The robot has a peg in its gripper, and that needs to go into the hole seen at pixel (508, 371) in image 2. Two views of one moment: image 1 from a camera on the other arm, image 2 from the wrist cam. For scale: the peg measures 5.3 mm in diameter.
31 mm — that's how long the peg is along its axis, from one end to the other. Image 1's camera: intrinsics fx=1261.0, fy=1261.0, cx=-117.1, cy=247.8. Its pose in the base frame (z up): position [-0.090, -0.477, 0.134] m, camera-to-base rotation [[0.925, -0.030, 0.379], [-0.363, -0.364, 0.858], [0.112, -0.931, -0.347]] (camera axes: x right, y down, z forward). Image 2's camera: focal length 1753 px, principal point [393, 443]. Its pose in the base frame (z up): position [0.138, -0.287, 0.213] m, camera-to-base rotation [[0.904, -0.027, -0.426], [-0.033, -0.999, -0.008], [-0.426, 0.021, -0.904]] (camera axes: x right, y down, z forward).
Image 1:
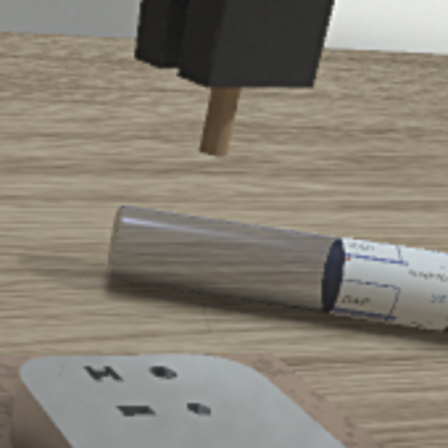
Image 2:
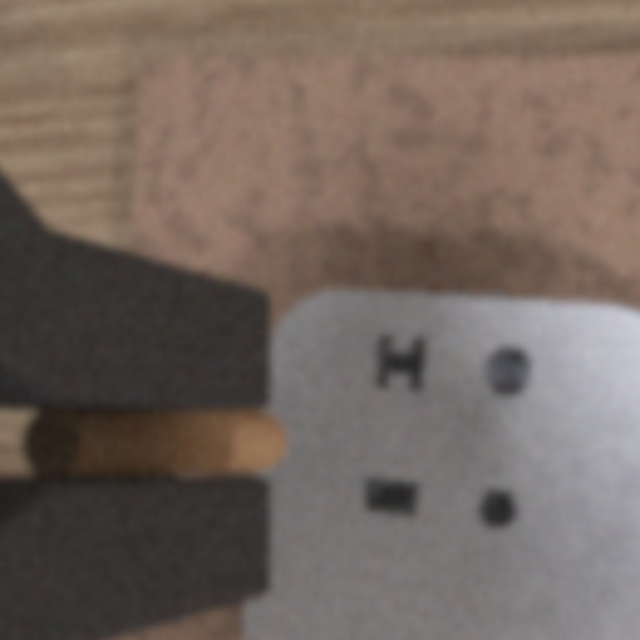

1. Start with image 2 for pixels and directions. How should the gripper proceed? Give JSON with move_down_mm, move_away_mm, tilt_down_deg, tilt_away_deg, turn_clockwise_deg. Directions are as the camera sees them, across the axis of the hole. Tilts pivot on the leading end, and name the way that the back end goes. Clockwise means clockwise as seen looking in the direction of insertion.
{"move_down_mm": -7.0, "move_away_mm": -4.2, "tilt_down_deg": 1, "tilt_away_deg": 0, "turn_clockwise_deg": 0}
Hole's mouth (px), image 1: [162, 372]
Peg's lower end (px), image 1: [213, 152]
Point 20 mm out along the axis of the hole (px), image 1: [181, 284]
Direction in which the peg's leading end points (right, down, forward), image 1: [-0.11, 0.93, 0.34]
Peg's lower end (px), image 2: [260, 440]
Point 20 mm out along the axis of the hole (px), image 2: [438, 368]
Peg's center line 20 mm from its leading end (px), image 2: [137, 442]
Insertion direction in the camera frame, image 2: [0.43, -0.02, 0.90]
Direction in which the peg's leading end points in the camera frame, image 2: [0.43, -0.01, 0.90]
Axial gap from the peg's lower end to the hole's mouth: 50 mm
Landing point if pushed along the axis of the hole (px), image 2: [474, 431]
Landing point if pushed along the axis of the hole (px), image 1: [163, 389]

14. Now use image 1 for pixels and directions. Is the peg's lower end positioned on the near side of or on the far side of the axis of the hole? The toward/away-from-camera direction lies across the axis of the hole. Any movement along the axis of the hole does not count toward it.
Near side

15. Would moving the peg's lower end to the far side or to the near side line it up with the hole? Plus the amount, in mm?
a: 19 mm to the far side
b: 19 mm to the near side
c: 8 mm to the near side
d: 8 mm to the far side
d
